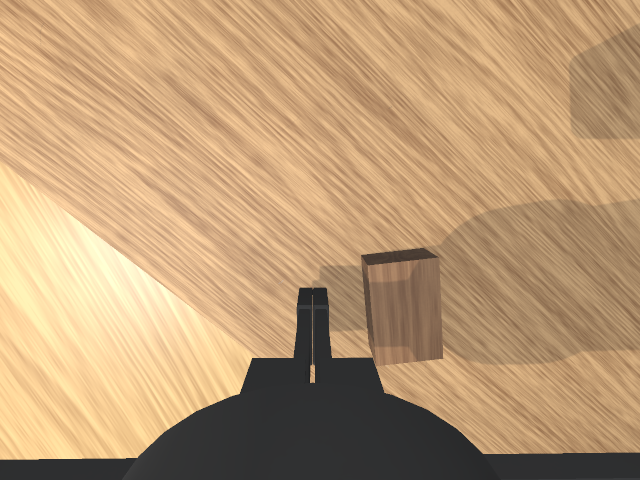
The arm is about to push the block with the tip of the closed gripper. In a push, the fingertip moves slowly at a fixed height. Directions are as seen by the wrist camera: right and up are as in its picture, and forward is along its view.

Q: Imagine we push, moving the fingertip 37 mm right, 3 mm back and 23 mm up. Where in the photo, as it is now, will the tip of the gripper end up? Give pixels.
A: [395, 265]

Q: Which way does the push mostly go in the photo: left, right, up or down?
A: right

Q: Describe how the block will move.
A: It slides, and turns clockwise by about 25° (seen from above).
